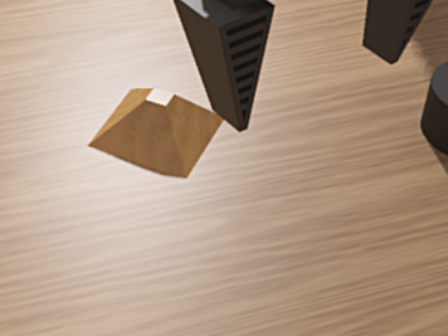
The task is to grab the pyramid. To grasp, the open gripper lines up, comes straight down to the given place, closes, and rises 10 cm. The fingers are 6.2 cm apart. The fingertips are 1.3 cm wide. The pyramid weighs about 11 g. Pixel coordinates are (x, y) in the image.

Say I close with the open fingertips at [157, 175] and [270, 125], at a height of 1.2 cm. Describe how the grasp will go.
The fingers miss it, and close on air.
